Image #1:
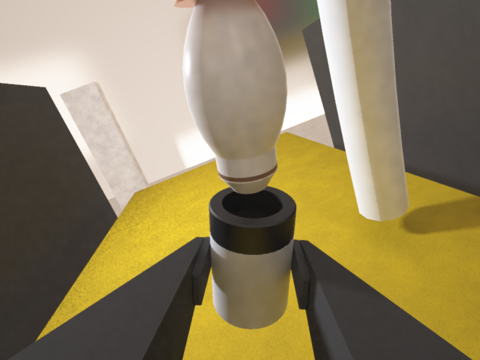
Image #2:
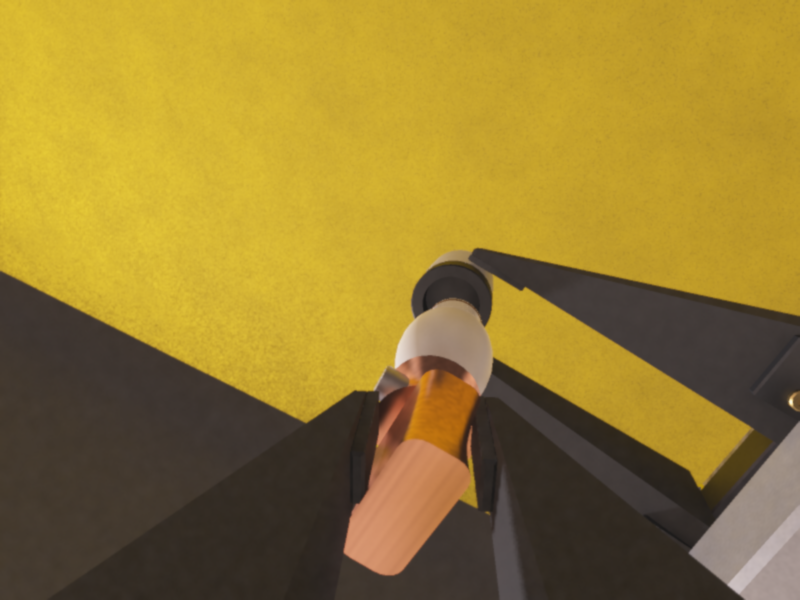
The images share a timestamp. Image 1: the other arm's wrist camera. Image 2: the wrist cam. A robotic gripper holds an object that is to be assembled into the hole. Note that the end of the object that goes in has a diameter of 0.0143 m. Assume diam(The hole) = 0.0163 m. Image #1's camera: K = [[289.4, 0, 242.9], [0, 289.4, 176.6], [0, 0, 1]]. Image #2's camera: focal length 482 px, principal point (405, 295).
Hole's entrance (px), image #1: (252, 202)
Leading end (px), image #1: (250, 185)
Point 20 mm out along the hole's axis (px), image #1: (254, 127)
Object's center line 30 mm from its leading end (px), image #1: (231, 54)
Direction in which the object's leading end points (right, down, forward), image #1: [0.14, 0.89, 0.44]
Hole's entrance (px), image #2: (450, 304)
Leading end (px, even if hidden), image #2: (456, 317)
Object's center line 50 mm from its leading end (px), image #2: (423, 429)
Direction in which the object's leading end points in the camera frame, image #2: [0.21, -0.35, 0.91]
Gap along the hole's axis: 6.3 mm
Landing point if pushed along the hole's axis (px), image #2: (458, 311)
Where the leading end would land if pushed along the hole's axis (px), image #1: (249, 207)

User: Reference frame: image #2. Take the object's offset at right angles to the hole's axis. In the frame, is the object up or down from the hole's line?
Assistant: It's down from the line in the frame.

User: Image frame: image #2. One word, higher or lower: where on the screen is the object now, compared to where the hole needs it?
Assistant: lower

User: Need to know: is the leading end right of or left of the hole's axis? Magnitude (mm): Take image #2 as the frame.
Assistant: Right, 2.1 mm

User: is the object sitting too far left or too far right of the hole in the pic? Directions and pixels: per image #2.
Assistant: too far right

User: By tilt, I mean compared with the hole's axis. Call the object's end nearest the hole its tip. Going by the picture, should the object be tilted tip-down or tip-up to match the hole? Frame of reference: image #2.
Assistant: tip-down

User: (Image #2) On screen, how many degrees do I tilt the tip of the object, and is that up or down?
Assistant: 9°, down

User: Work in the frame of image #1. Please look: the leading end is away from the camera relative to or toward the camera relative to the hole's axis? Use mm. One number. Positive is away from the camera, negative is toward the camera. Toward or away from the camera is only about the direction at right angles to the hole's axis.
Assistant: -2.8
